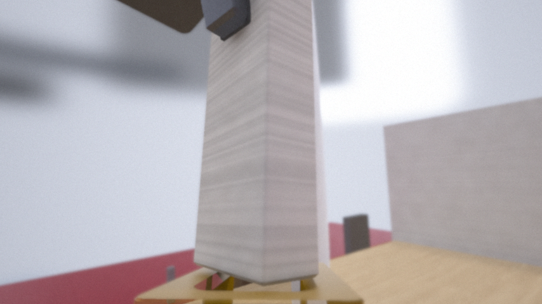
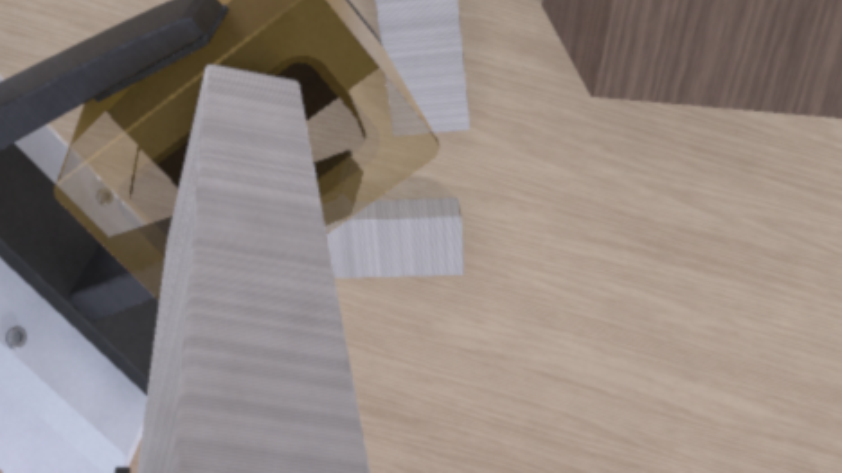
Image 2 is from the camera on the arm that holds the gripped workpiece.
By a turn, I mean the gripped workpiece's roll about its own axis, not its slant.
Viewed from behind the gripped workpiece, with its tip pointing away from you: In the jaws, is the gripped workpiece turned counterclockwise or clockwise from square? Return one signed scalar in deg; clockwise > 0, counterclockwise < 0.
14
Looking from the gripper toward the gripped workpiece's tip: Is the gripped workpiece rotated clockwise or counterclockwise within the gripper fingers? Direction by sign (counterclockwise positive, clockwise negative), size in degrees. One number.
-14
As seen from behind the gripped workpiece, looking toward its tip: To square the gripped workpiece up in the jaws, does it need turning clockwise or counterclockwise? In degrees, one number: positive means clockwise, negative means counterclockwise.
-14
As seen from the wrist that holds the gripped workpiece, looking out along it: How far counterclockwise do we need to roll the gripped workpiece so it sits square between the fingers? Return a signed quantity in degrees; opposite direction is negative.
14
